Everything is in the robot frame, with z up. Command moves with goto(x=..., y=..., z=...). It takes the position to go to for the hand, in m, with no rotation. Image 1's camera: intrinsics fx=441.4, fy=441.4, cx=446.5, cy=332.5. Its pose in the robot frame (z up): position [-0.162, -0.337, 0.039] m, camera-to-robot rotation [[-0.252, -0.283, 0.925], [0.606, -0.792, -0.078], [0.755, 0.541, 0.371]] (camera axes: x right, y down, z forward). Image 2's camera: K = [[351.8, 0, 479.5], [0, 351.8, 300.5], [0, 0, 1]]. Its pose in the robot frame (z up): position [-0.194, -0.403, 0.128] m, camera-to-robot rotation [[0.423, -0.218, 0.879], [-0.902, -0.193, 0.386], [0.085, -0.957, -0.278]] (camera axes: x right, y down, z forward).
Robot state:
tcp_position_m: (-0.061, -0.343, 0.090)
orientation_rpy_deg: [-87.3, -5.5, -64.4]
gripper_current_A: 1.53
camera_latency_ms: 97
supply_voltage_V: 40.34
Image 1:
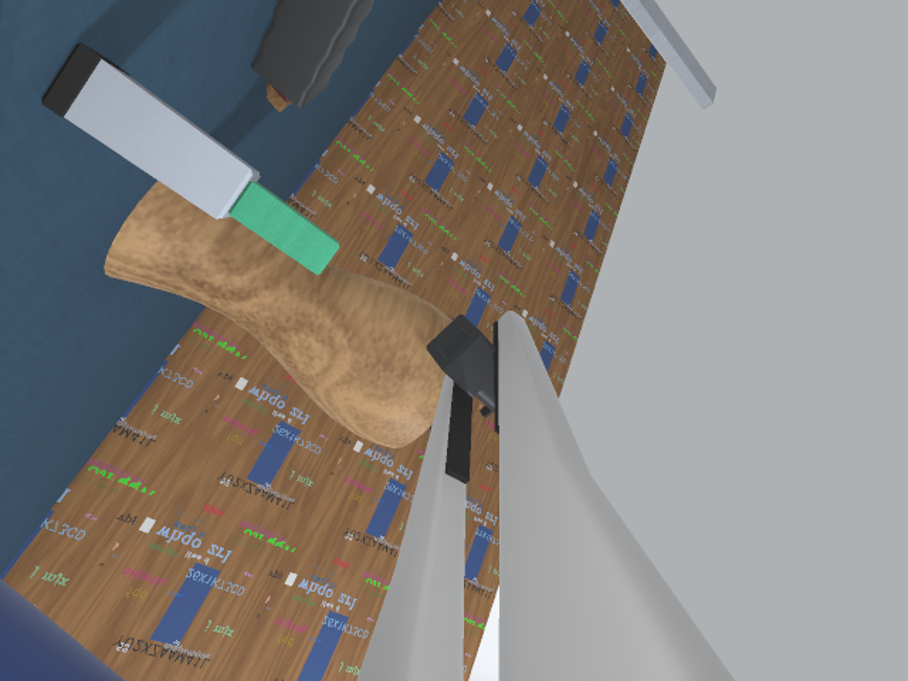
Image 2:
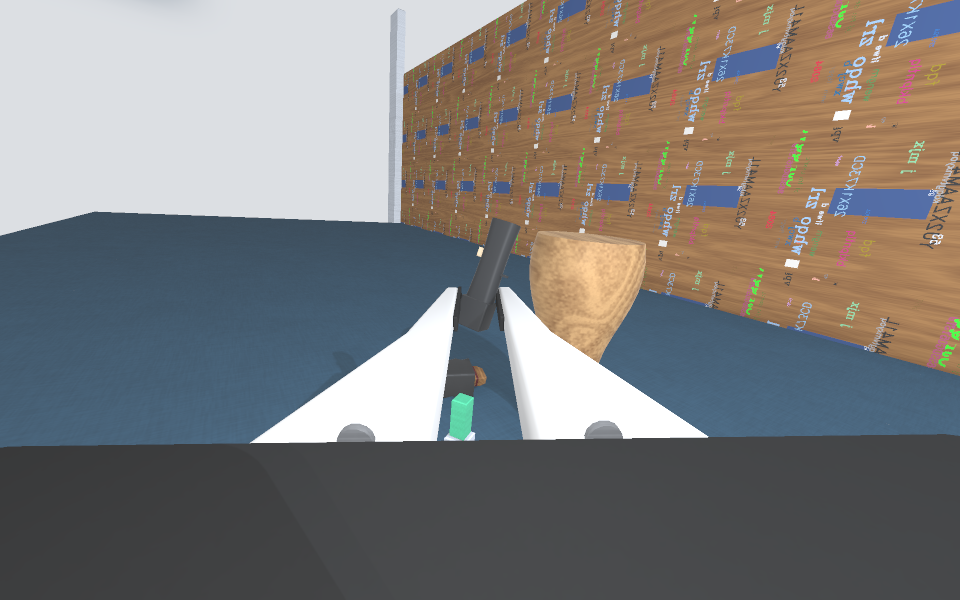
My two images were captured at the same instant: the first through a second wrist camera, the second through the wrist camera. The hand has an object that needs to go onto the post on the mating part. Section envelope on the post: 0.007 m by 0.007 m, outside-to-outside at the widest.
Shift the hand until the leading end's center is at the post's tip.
goto(x=-0.064, y=-0.344, z=0.058)
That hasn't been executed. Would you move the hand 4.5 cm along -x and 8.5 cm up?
goto(x=-0.106, y=-0.343, z=0.175)
